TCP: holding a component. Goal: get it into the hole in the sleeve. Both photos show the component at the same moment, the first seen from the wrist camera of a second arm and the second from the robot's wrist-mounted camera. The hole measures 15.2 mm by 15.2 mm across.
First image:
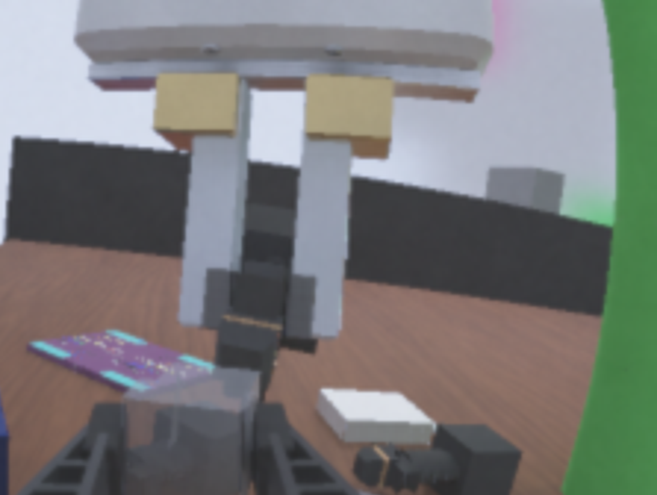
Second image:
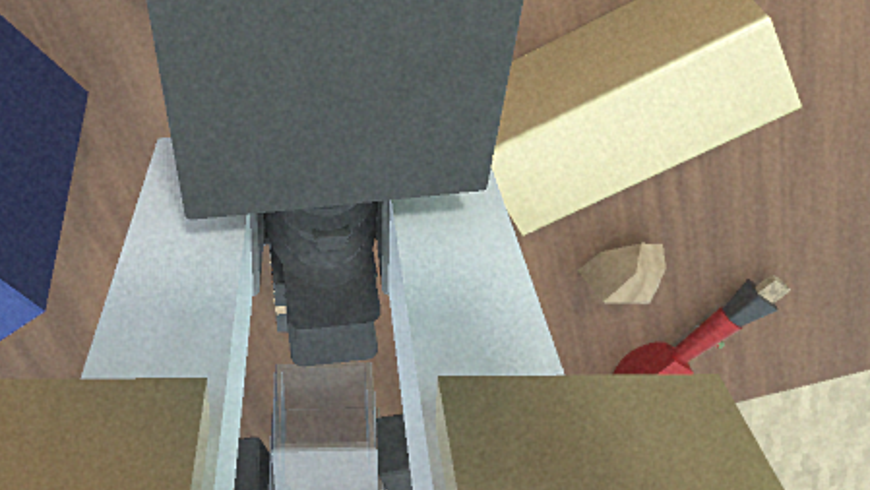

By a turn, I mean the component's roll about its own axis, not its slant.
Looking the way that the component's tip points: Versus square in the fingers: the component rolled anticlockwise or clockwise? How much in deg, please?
Anticlockwise, 6°
